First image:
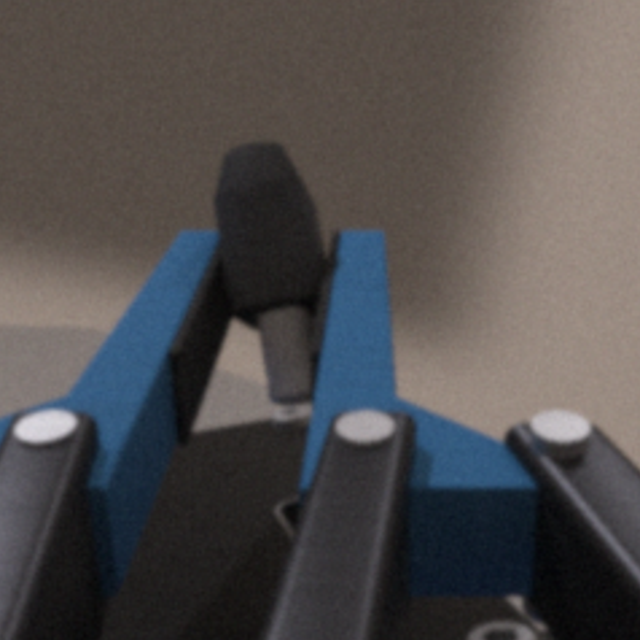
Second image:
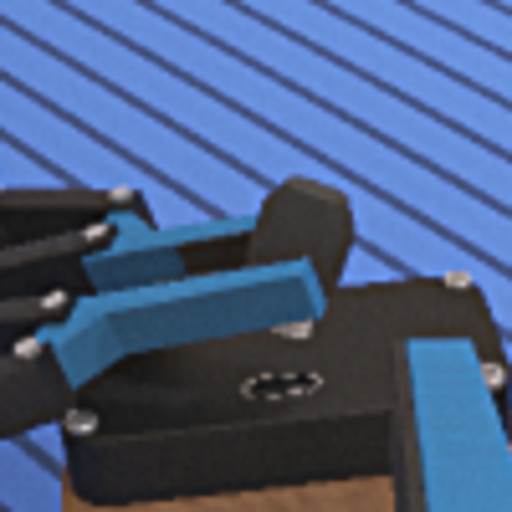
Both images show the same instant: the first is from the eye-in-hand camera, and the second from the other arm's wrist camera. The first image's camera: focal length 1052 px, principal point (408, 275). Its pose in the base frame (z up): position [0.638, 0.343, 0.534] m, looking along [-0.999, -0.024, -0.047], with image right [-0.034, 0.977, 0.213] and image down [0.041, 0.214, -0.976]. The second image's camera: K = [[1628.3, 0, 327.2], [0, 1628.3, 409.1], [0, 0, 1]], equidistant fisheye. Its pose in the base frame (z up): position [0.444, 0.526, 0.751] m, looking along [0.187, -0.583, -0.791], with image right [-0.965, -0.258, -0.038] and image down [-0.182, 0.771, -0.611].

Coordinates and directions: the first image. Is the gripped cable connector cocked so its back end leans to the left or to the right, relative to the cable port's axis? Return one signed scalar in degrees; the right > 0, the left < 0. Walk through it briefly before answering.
Tip at (301, 400)
20 mm back along its center line: (272, 236)
If it were straight, that would be at (283, 230)
The difference has a component of 12.0 px to the left
At about 8.56 px/mm, that's 12.0 / 8.56 = 1.4 mm
Its back end leans asin(1.4 / 20) = 4° that way, so its tip points to the right
Final answer: -4

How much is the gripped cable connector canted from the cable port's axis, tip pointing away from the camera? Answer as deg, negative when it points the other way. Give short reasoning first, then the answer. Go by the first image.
If it were straight, the gripped cable connector would be seen about 75° from end-on
It's seen about 95° from end-on
Its back end leans 95 - 75 = 20° further from the camera, so its tip points nearer to the camera
Final answer: -20

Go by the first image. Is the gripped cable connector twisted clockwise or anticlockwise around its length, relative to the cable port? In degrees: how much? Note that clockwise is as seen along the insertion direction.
20 deg clockwise

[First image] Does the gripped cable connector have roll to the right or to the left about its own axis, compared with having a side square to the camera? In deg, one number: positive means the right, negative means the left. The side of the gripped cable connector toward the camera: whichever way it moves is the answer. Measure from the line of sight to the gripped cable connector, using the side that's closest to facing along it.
-8

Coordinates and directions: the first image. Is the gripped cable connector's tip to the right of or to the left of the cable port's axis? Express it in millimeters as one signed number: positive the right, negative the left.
0.1

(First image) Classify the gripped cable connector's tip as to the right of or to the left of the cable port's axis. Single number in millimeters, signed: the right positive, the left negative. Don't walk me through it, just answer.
0.1

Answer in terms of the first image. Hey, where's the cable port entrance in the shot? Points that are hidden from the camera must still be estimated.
(313, 518)

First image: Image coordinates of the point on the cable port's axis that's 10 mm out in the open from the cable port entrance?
(304, 437)

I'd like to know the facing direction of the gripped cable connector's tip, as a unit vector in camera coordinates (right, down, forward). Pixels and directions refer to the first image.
[0.19, 0.96, -0.18]

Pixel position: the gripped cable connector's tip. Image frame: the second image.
(276, 323)

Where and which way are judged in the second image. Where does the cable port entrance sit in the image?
(281, 385)

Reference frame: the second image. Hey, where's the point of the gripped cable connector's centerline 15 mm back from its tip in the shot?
(296, 257)

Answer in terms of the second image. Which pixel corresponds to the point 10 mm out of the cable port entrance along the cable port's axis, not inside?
(277, 342)

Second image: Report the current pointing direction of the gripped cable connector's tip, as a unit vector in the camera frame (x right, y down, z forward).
[-0.28, 0.81, 0.51]

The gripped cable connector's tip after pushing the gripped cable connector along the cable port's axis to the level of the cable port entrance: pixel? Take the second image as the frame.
(282, 385)

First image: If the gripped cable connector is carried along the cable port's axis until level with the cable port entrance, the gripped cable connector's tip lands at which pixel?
(313, 517)

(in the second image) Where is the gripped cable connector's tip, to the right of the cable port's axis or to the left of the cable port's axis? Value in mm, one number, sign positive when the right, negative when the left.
0.2
